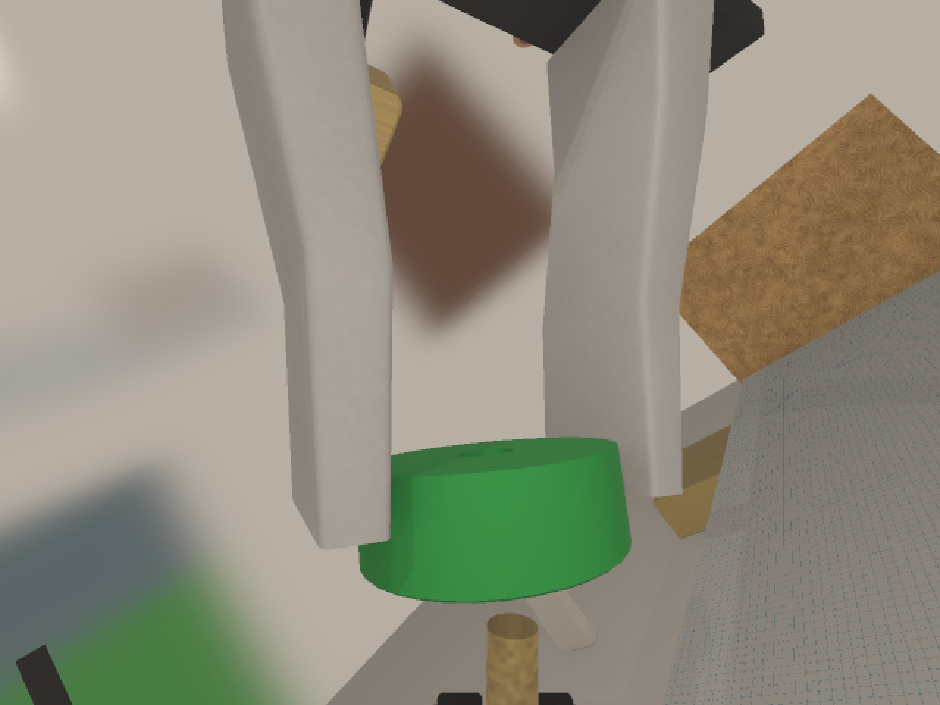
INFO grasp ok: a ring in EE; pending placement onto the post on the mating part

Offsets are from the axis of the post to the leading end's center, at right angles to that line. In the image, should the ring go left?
No
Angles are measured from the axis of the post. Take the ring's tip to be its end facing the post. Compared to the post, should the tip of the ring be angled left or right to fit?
Left.
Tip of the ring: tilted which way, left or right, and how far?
7° to the right
